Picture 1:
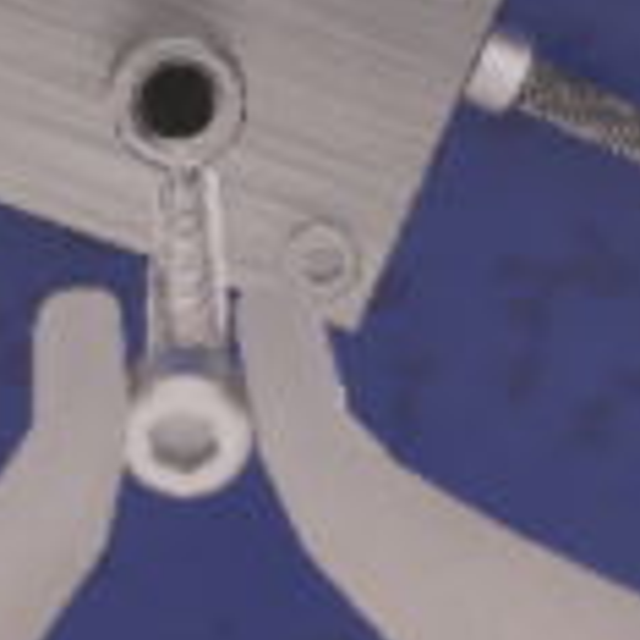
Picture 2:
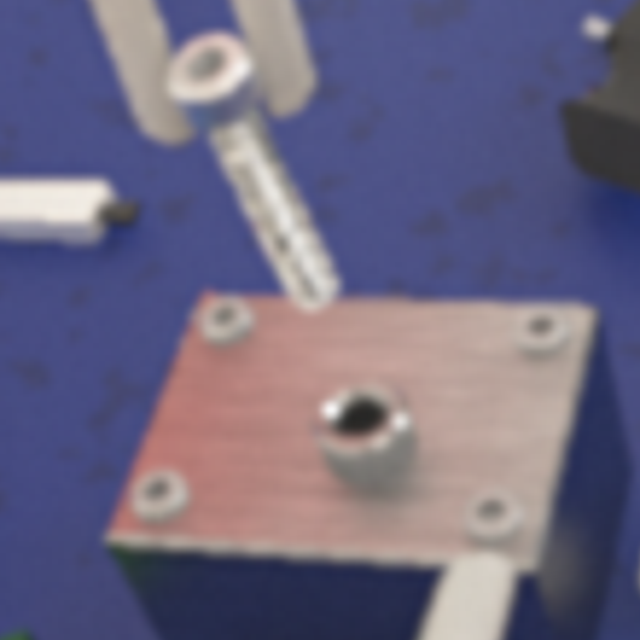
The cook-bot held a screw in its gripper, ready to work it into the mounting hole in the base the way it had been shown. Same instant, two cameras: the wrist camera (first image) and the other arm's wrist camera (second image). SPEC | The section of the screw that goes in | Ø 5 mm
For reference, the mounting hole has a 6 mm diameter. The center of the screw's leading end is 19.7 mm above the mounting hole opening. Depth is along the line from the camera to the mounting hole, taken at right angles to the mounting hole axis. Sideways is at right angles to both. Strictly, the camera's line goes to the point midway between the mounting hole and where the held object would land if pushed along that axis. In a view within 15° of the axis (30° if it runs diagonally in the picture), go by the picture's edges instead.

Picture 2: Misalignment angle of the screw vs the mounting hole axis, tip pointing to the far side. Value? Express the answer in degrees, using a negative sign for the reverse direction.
5.4

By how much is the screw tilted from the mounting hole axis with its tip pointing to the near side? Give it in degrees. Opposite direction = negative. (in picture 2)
-5.4

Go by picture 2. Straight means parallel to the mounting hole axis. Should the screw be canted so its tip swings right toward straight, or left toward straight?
Left

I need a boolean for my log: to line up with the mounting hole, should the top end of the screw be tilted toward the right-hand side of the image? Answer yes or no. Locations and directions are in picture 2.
yes

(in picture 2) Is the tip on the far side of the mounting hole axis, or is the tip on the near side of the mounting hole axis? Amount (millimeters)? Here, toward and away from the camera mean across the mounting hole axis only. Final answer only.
0.4 mm to the near side
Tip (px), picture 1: (191, 193)
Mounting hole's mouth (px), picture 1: (178, 106)
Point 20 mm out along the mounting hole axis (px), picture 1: (192, 189)
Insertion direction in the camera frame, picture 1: [-0.01, -0.31, 0.95]
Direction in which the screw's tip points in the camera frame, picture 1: [0.05, -0.41, 0.91]
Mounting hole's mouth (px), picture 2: (358, 412)
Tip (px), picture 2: (314, 290)
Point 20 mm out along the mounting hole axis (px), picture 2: (313, 285)
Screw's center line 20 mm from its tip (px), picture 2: (253, 164)
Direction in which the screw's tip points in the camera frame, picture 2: [0.12, 0.53, 0.84]
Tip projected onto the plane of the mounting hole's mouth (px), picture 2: (358, 415)
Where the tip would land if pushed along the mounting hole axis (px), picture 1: (178, 111)
